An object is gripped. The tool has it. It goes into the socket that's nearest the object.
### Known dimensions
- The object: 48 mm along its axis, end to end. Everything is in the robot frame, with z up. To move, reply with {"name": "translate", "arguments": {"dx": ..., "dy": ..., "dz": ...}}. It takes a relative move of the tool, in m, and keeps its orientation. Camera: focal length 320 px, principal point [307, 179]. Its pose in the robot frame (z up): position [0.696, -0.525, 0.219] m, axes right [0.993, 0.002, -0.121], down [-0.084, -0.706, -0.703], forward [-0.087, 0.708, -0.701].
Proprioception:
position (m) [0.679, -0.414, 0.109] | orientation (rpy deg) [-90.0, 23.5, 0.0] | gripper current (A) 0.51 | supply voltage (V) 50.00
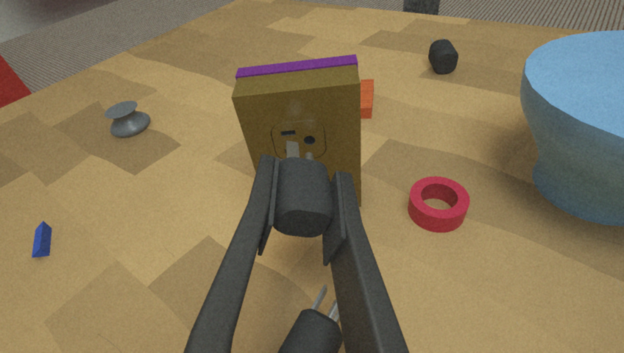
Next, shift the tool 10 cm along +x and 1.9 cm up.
{"name": "translate", "arguments": {"dx": 0.100, "dy": 0.000, "dz": 0.019}}
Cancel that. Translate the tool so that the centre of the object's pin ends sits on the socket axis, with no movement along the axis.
{"name": "translate", "arguments": {"dx": 0.000, "dy": 0.000, "dz": -0.001}}
